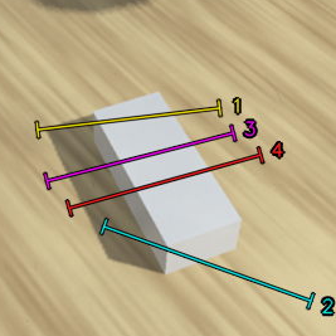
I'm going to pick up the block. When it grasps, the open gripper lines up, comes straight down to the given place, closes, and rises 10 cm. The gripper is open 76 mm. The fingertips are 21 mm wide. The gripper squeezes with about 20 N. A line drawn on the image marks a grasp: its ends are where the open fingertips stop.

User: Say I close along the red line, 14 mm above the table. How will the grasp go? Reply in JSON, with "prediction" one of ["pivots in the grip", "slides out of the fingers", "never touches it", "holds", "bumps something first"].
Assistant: {"prediction": "holds"}
